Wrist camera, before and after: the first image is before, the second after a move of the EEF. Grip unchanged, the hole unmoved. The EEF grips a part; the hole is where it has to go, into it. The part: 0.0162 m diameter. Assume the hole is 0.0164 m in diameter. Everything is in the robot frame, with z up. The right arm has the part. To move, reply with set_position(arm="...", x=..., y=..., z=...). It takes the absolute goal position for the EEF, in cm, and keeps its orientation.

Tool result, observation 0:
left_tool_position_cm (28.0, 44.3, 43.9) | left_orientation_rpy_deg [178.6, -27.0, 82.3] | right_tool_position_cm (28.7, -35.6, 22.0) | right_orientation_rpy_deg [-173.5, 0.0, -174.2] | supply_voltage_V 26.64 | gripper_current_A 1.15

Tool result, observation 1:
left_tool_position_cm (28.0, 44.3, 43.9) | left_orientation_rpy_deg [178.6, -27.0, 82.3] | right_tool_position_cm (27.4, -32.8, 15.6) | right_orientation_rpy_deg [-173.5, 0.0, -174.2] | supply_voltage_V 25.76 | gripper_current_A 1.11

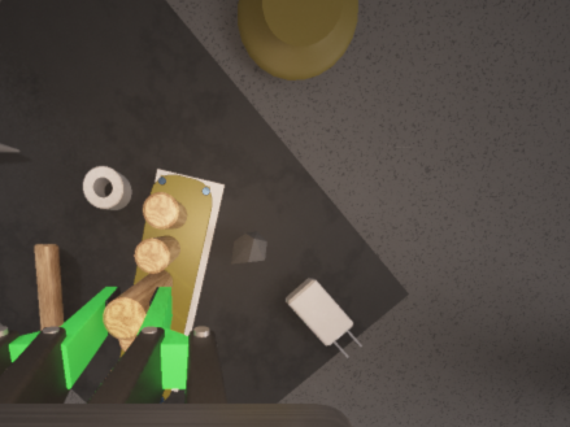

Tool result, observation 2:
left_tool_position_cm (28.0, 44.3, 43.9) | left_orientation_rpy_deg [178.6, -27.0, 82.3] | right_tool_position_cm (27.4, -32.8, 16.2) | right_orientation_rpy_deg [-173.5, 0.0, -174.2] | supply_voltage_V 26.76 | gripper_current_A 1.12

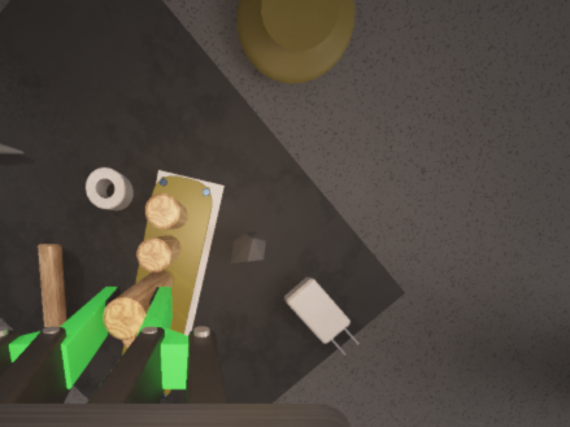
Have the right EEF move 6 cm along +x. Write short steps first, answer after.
Now at (27.4, -32.8, 16.2)
Move by (6.0, 0.0, 0.0)
x: 27.4 + 6.0 = 33.4
y: -32.8 + 0.0 = -32.8
z: 16.2 + 0.0 = 16.2
Answer: set_position(arm="right", x=33.4, y=-32.8, z=16.2)
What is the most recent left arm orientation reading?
[178.6, -27.0, 82.3]
